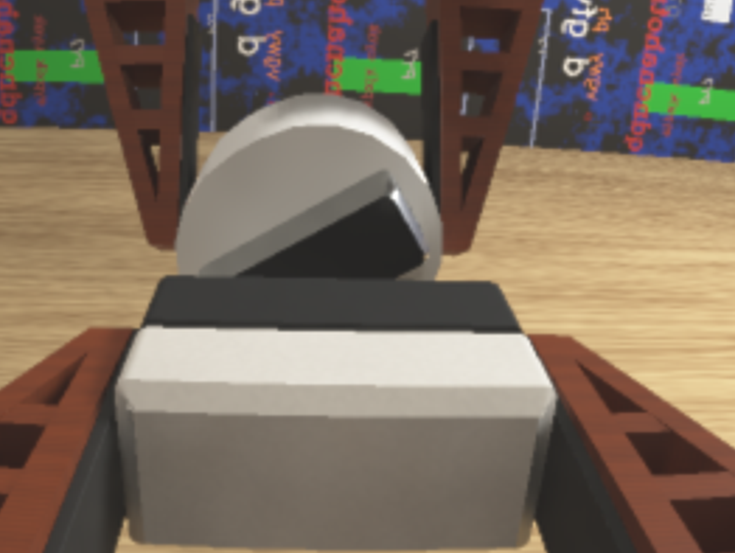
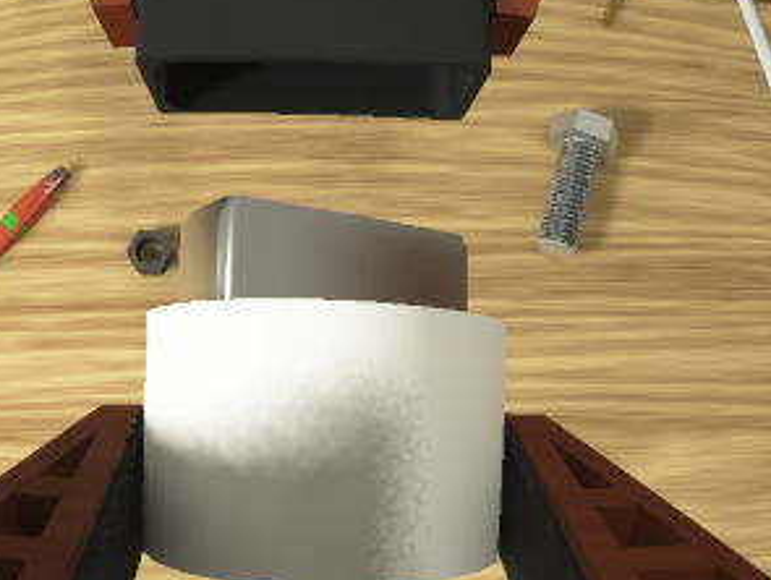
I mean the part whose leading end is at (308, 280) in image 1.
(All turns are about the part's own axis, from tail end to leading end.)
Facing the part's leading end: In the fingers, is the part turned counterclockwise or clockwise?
Counterclockwise

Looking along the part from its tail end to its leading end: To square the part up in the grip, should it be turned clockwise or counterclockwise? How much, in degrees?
31 degrees counterclockwise

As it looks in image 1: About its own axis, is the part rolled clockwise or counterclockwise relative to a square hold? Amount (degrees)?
31 degrees counterclockwise

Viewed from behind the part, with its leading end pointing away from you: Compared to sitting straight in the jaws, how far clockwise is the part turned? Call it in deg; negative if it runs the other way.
31
